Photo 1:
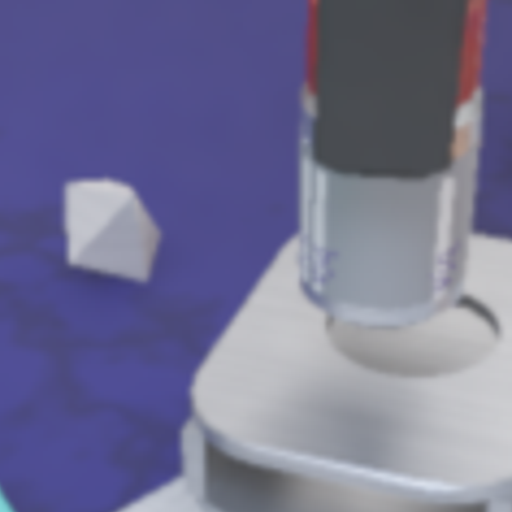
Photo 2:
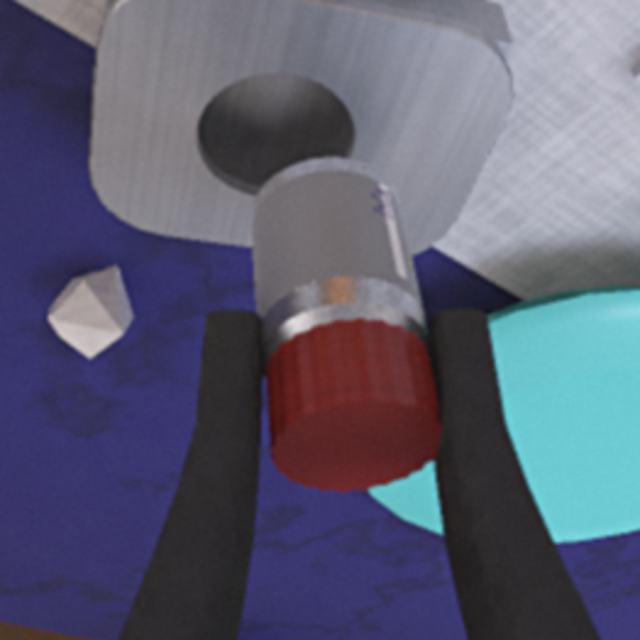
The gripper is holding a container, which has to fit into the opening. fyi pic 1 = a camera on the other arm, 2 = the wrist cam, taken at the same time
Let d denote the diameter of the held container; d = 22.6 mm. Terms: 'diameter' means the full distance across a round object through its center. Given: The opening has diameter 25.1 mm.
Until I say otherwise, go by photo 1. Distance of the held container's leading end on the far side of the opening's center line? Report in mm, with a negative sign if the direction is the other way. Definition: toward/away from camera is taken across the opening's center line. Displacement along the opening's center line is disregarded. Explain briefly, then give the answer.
Photo 1: leading end at (380, 289), opening at (412, 327)
Photo 2: leading end at (323, 205), opening at (276, 139)
Let g be the gap along the axis, d the offset away from photo 1's camera, and s the offset to the right in photo 1
s ≈ -4.9 mm
In photo 1 it looks 4.9 mm out along the axis: 0.84 g + 0.54 d + 0.01 s = 4.9
In photo 2 it looks 7.2 mm across the axis (right is positive): -1.0 d - 0.03 s = 7.2
Solving: g = 10.4 mm, d = -7.1 mm
So: -7.1
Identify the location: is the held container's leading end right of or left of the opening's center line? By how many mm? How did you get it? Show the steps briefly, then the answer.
Leading end at (380, 289), opening at (412, 327)
Gap along the axis ≈ 10.4 mm
Pushed straight in, it lands at (376, 353)
Its miss has a component of 34.4 px left
Scale that way ≈ 7.08 px/mm
Offset = 34.4 / 7.08 = 4.9 mm
So: Left, 4.9 mm
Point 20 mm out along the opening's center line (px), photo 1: (422, 203)
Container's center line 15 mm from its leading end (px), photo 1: (385, 194)
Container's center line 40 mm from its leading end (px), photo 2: (354, 426)
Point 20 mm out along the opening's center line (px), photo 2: (278, 229)
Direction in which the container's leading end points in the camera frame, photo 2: [-0.08, -0.76, 0.65]
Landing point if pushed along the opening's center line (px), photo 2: (320, 161)
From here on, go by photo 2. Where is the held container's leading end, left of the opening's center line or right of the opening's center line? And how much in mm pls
Right, 7.0 mm
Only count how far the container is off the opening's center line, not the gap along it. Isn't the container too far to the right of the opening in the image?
Yes
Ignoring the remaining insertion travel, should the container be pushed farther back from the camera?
No.
